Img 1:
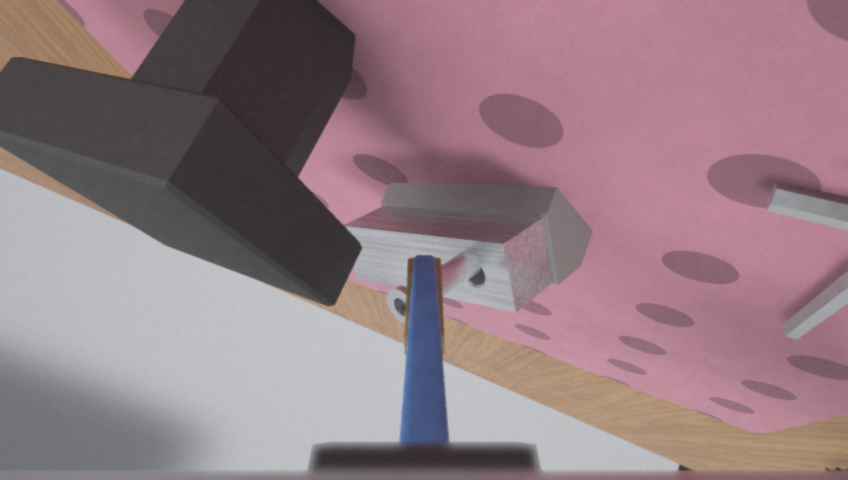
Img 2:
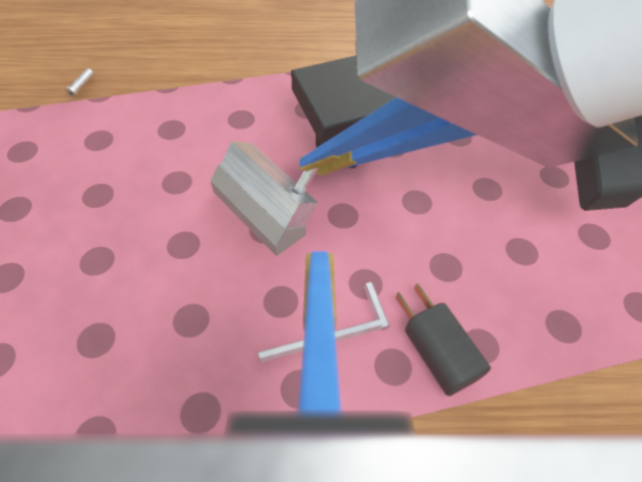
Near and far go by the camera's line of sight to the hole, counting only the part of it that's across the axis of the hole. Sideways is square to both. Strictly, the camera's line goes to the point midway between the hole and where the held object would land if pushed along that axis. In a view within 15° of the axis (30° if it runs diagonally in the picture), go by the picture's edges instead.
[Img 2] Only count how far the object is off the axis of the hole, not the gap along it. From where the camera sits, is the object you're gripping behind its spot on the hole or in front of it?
Behind
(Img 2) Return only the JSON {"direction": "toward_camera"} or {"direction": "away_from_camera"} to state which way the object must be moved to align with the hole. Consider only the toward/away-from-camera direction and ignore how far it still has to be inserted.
{"direction": "toward_camera"}
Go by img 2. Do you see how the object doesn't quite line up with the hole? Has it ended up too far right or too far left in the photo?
It's ended up too far right.
